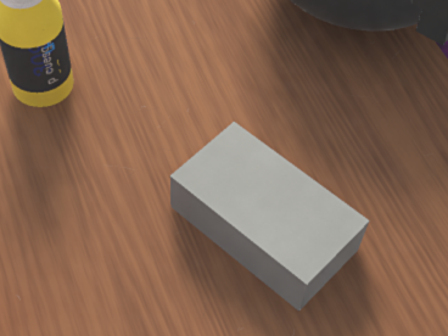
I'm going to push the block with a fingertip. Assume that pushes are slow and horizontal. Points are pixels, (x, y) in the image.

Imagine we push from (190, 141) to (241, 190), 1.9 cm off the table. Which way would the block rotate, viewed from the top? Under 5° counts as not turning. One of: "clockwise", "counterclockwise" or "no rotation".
no rotation
